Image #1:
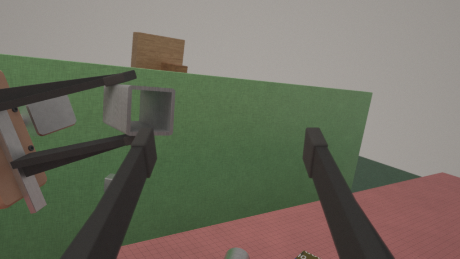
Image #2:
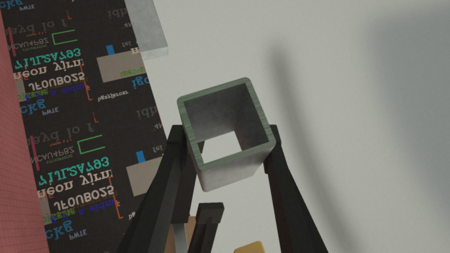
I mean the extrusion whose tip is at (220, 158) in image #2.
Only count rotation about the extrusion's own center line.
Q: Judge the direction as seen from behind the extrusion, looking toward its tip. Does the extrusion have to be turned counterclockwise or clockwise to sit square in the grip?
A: Clockwise
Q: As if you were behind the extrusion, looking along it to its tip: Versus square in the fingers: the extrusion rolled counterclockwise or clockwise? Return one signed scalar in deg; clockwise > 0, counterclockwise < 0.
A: -20
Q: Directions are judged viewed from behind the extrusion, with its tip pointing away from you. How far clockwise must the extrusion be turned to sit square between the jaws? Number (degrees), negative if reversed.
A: 20
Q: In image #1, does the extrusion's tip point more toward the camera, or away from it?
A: Toward
